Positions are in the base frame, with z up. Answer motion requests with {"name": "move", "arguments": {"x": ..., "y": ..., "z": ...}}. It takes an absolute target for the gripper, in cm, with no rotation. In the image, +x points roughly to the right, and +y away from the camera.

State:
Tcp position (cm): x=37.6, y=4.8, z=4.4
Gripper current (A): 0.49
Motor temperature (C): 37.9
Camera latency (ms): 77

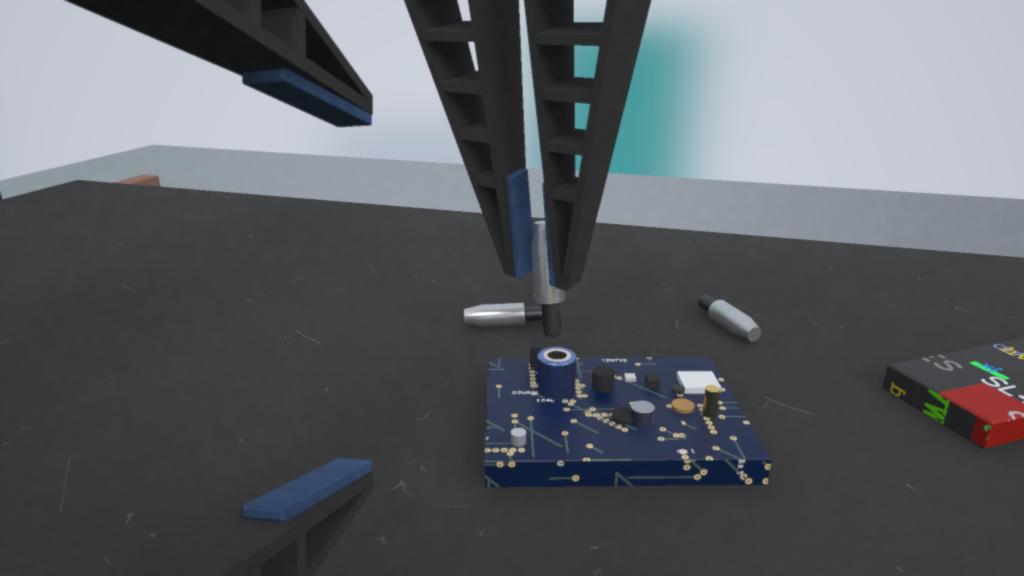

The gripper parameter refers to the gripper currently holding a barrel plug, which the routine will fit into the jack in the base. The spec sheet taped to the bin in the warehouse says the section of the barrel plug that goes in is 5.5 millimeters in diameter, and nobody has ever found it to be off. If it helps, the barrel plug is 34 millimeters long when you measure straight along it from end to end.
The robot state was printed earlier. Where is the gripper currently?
x=37.6, y=4.8, z=4.4

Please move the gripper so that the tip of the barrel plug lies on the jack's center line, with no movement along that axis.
{"name": "move", "arguments": {"x": 37.7, "y": 4.5, "z": 4.4}}
